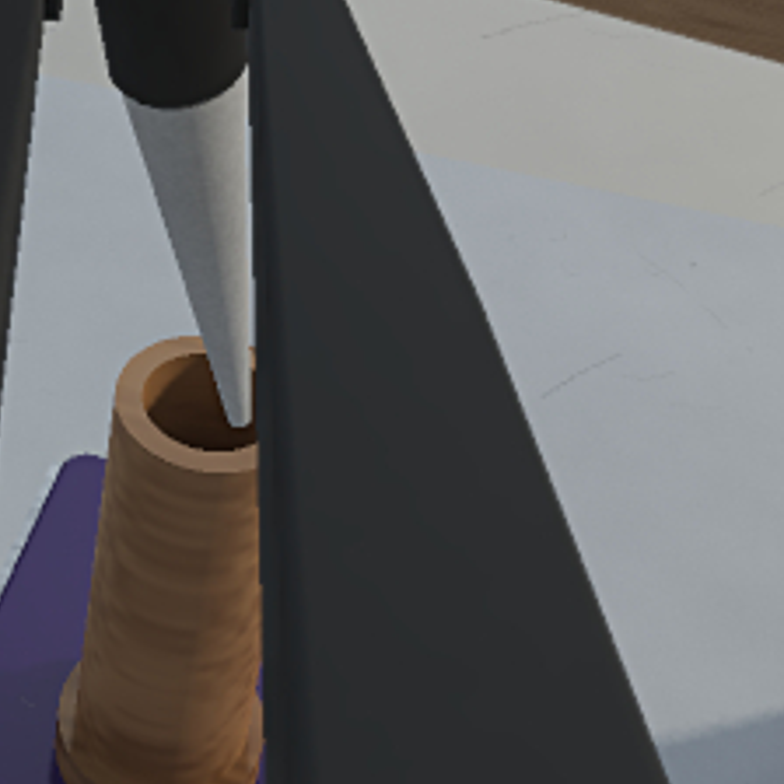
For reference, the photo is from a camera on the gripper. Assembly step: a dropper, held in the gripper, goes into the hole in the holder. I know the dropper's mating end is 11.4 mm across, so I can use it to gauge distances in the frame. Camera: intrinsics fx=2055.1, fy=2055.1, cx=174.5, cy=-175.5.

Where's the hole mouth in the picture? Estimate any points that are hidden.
(210, 401)
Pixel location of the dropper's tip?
(239, 418)
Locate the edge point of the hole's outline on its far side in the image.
(218, 354)
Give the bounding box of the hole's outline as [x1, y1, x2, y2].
[142, 353, 278, 452]
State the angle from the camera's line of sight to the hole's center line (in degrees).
47 degrees
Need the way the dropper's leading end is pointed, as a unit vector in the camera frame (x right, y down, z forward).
[0.13, 0.81, 0.57]
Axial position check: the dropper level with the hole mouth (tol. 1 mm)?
No
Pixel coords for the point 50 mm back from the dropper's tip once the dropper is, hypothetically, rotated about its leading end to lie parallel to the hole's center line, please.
(306, 6)
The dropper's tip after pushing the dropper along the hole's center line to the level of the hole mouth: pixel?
(232, 461)
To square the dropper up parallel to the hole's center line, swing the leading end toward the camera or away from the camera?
Toward
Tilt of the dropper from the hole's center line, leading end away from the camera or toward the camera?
Away
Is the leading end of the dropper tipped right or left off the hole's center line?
Right
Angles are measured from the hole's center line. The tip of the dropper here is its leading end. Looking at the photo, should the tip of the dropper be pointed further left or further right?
It should be pointed further left.
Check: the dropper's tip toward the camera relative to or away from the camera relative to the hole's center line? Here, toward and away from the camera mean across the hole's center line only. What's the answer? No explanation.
Toward
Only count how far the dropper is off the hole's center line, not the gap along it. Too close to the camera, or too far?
Too close.
